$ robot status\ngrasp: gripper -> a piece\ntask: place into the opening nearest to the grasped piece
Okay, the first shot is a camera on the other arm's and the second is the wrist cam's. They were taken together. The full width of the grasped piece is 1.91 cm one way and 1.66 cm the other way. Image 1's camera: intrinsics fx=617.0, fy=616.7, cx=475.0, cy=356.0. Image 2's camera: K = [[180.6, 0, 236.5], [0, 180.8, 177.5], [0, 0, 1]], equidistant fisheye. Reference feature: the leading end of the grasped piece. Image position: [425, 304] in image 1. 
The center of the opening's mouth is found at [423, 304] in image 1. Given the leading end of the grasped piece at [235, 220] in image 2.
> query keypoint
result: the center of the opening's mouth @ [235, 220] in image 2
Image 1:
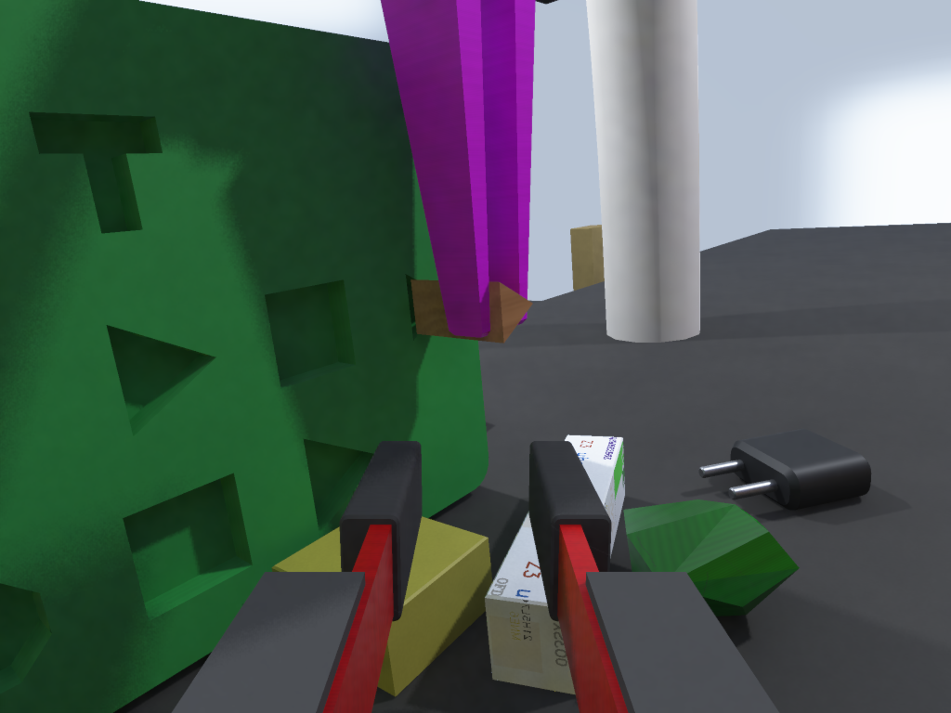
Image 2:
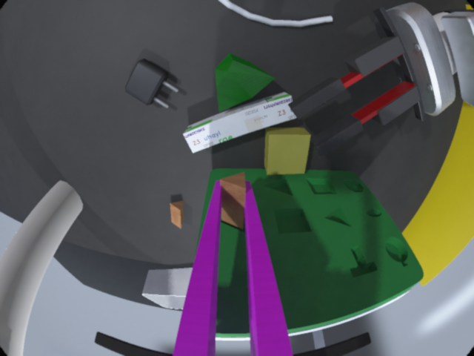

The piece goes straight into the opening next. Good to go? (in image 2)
Yes. It's lined up and straight, so slide it straight in.
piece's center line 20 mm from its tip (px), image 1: [467, 306]
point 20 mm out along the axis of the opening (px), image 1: [465, 306]
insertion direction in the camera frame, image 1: [-0.76, -0.09, 0.65]
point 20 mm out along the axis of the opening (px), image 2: [235, 202]
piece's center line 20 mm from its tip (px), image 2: [236, 201]
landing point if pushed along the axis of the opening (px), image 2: [235, 221]
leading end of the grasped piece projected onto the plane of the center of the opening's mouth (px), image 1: [422, 304]

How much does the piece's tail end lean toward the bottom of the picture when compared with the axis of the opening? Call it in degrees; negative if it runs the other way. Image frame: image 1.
0

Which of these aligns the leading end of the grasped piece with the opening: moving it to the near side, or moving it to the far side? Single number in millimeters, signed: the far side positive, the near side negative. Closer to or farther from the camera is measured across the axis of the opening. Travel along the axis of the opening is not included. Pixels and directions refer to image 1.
0.2
